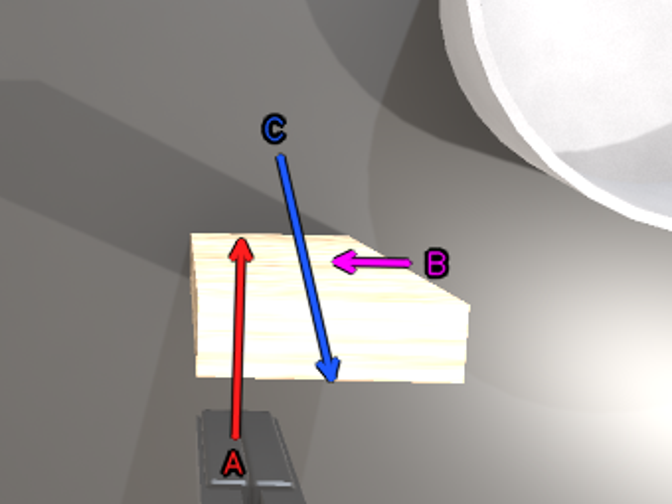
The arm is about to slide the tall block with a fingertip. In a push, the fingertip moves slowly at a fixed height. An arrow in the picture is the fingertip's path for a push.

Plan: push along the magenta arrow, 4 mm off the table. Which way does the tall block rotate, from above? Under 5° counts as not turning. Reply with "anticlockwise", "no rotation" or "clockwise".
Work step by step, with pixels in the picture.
The push goes from [407, 263] to [336, 261].
In the picture, it goes mostly left.
The center of mass is at [291, 288]. Projected to the push's height, it's at [270, 259].
The push's line passes through the center of mass.
Pushing left, through the center of mass, slides it with almost no turn.
Answer: no rotation
